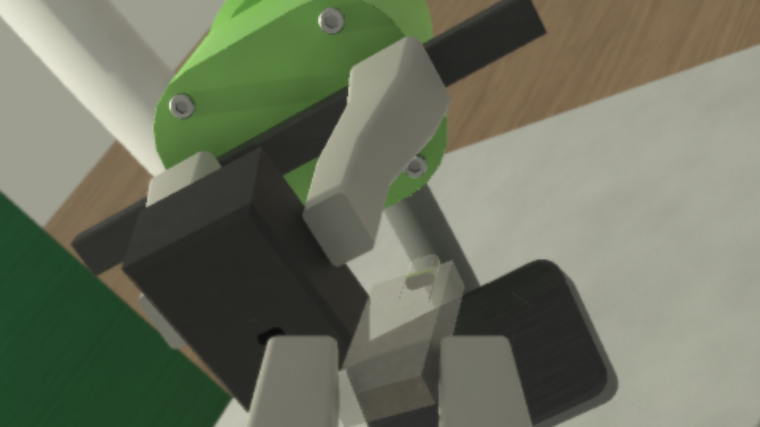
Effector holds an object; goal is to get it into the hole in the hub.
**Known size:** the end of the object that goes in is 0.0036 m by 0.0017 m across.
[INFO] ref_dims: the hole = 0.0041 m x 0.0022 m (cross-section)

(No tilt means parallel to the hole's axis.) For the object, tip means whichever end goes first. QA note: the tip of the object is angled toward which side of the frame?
Right

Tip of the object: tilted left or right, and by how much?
Right by 11°

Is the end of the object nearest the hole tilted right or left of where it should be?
right

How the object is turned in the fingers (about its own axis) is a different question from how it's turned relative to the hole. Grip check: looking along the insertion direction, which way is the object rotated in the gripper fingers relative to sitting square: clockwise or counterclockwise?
Counterclockwise

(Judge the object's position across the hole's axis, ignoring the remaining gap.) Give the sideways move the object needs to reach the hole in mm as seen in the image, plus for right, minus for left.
-19.1 mm

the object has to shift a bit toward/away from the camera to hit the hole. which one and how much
away, 23.3 mm

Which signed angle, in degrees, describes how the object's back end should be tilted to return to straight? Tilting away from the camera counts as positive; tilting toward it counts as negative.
+4°
